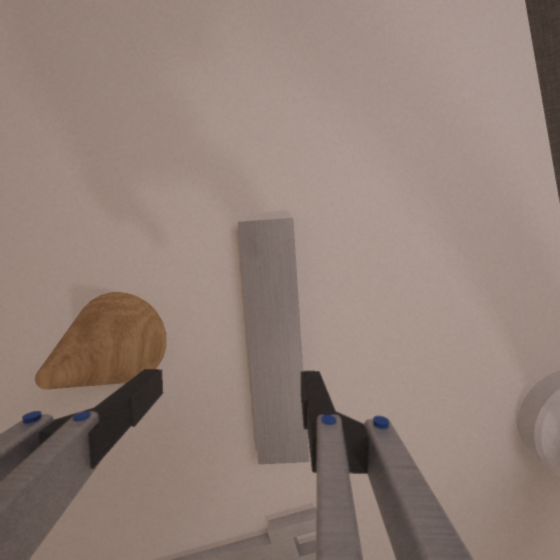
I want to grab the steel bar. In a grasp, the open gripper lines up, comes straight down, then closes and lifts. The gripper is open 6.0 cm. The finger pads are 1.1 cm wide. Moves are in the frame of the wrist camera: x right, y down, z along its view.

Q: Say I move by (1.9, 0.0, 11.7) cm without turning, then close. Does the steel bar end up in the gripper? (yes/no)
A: yes

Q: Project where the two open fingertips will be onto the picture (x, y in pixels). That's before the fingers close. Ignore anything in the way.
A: (240, 334) and (314, 335)

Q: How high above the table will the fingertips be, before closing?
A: 0.8 cm
